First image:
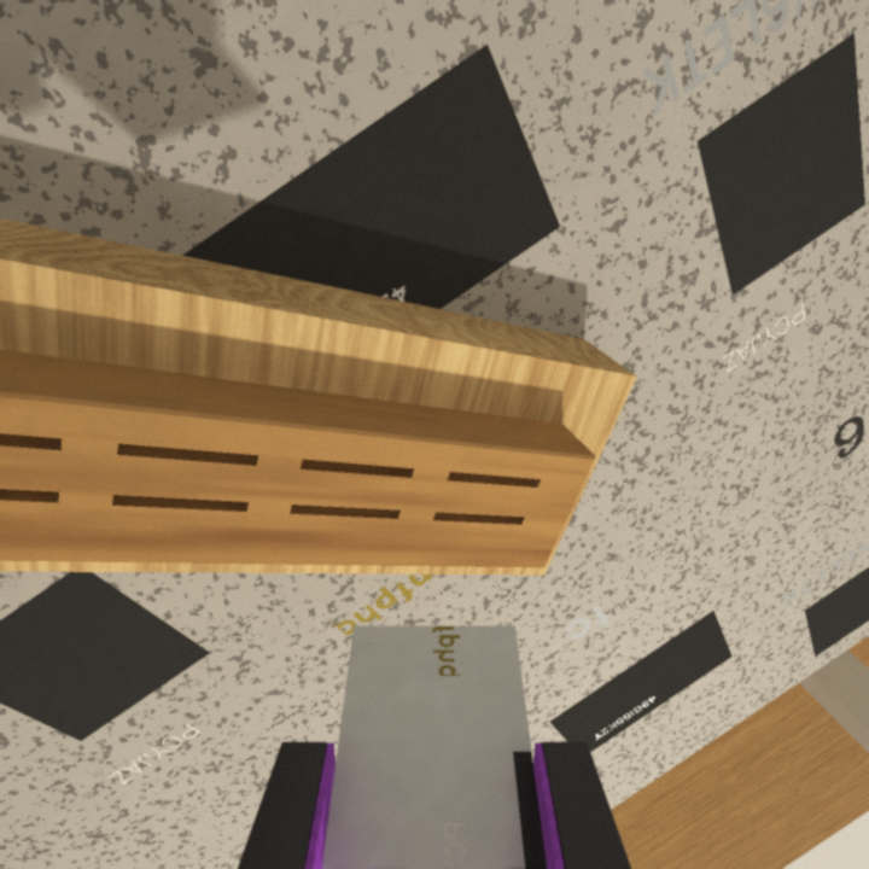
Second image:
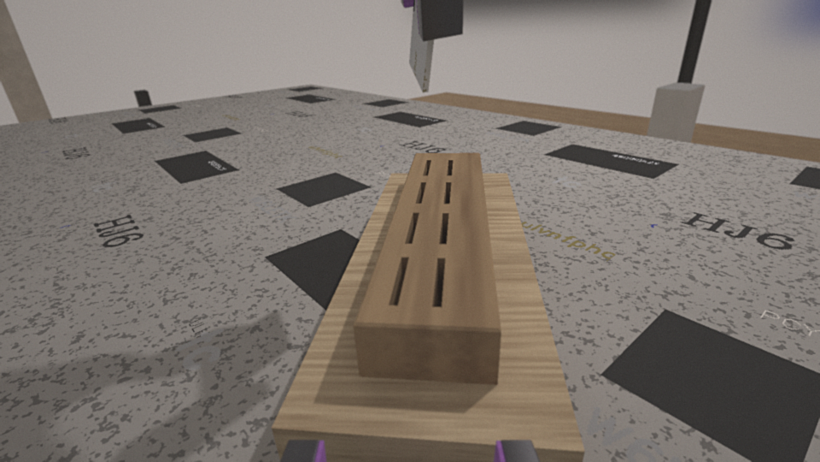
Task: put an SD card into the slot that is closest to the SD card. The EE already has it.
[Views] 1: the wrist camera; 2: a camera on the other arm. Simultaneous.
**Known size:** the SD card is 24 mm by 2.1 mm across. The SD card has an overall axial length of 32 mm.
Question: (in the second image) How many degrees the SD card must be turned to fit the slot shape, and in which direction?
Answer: 18° clockwise

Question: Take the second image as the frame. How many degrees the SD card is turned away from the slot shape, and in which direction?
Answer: 18° counterclockwise

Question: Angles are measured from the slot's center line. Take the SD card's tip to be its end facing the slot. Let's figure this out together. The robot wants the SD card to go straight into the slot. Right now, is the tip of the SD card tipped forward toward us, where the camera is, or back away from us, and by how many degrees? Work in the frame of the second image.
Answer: Back away from us, 18 degrees.

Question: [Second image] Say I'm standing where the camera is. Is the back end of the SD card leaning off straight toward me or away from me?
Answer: Toward

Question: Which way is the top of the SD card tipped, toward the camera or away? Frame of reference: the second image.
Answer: toward

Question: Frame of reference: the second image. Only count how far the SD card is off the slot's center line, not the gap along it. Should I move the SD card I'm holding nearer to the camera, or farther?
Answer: I should move it nearer.

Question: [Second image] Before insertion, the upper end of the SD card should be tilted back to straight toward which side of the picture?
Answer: Left

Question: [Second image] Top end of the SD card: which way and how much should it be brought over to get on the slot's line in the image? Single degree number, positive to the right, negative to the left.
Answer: -7°
